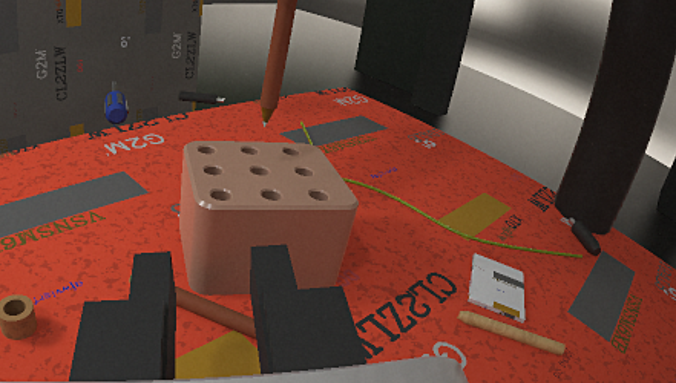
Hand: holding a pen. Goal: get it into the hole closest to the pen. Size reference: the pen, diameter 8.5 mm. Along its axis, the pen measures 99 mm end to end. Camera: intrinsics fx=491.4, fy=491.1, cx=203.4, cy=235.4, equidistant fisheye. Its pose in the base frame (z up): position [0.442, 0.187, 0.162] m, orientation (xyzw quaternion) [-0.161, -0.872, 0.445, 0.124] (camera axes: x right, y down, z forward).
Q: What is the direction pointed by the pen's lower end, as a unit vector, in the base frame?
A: [0.06, 0.01, -1.00]
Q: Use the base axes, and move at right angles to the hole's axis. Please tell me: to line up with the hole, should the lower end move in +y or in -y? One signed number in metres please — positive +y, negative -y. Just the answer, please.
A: 0.0014
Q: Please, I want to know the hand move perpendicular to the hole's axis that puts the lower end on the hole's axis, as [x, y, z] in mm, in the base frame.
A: [-0.1, 1.4, 0.0]
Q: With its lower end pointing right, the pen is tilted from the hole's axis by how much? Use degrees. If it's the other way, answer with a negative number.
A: -2.6
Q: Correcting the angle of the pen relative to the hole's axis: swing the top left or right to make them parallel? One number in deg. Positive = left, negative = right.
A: 2.6
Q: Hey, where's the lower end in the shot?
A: (264, 126)
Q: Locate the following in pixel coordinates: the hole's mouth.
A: (259, 170)
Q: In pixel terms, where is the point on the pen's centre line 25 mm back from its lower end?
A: (273, 77)
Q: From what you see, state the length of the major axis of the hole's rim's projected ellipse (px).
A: 19
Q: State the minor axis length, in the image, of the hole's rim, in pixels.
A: 8
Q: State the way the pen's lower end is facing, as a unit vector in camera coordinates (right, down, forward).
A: [-0.13, 0.83, 0.54]
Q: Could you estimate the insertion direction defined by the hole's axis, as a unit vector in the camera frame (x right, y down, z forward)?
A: [-0.07, 0.82, 0.57]
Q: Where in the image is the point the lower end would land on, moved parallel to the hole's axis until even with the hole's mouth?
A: (258, 169)
